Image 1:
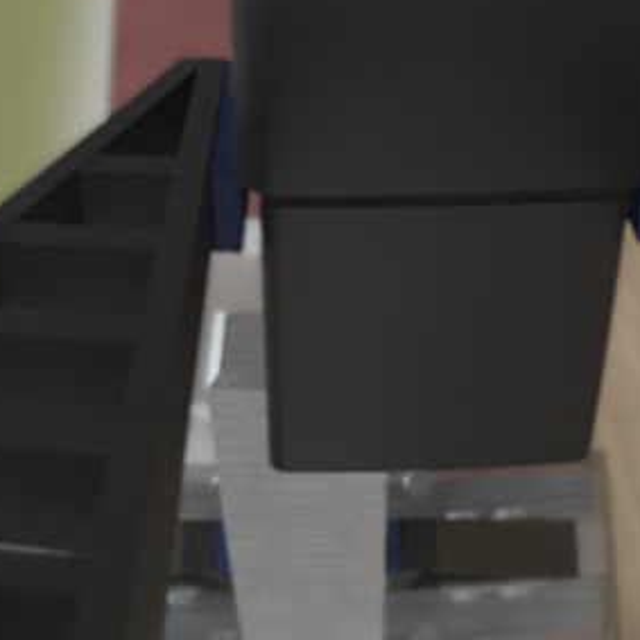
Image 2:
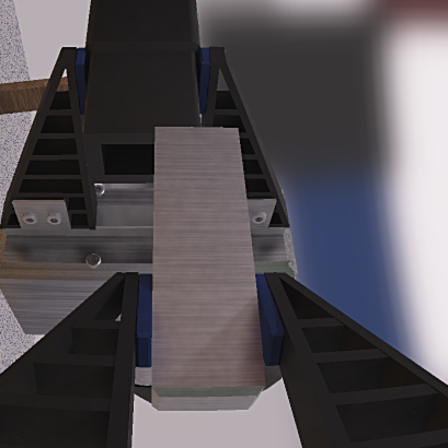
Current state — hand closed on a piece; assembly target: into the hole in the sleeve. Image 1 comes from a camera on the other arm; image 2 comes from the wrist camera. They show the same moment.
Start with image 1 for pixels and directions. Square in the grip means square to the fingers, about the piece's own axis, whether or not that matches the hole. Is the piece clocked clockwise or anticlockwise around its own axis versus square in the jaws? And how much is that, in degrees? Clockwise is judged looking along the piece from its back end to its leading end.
0°
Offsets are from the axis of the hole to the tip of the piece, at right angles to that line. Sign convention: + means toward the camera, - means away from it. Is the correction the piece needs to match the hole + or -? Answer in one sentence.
The correction is +.
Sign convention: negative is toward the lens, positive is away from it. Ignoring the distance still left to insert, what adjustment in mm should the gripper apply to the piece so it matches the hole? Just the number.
-10.5
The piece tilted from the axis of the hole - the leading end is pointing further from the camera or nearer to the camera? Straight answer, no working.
nearer
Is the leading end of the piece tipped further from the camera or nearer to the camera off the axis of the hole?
nearer
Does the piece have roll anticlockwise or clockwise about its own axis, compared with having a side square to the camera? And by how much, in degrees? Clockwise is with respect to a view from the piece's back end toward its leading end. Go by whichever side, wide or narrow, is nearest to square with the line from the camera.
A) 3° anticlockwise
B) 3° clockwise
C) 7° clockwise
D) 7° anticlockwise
A
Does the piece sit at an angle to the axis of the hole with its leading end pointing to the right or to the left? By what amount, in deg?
1° left
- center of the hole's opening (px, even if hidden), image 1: (423, 391)
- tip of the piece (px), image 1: (297, 341)
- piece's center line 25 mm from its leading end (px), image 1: (306, 498)
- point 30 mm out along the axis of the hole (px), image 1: (409, 603)
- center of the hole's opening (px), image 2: (142, 160)
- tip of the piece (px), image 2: (194, 141)
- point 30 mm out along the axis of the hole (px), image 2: (142, 284)
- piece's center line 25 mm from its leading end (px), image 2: (199, 244)
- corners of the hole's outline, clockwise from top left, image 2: (101, 144), (183, 144), (180, 174), (104, 174)
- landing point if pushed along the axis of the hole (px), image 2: (194, 130)
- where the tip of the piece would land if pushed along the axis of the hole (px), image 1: (296, 318)
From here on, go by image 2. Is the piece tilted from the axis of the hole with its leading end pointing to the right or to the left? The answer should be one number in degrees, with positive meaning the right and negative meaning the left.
1
